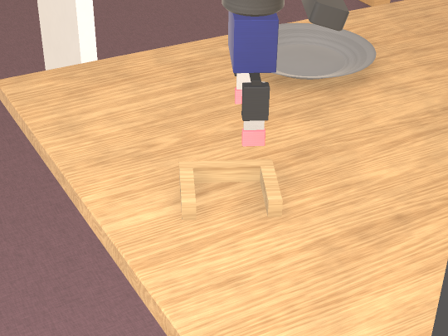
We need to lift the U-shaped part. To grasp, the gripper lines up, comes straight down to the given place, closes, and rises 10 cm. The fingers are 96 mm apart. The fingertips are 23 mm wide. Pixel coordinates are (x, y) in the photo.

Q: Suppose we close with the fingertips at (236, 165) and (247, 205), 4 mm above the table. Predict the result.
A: It's held firmly, and lifts cleanly.
